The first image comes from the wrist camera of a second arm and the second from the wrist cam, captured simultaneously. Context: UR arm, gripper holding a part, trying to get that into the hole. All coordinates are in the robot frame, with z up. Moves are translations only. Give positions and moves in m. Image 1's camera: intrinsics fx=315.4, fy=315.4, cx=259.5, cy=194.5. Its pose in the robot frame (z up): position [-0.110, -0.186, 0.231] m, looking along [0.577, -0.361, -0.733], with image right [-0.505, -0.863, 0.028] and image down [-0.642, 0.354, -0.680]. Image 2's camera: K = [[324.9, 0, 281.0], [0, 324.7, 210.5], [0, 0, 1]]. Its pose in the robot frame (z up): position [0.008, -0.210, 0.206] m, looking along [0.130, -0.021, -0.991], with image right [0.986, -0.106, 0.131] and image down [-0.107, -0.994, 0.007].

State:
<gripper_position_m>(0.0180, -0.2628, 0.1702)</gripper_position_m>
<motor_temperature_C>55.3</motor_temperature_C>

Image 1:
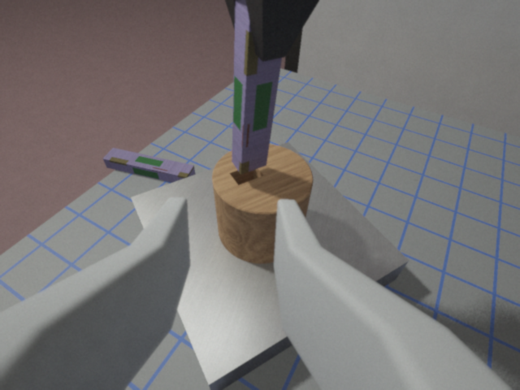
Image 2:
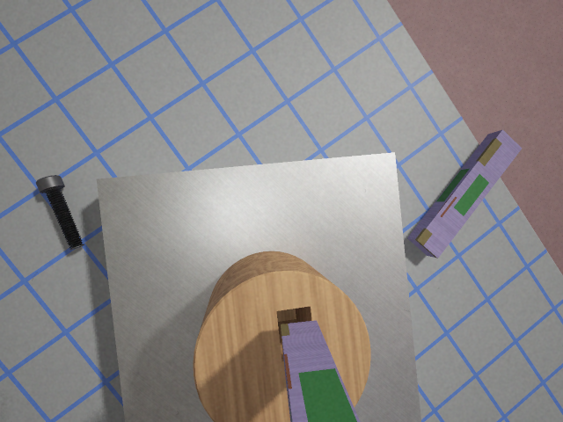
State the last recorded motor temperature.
55.3 C
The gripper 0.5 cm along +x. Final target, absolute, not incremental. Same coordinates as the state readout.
(0.0230, -0.2628, 0.1702)
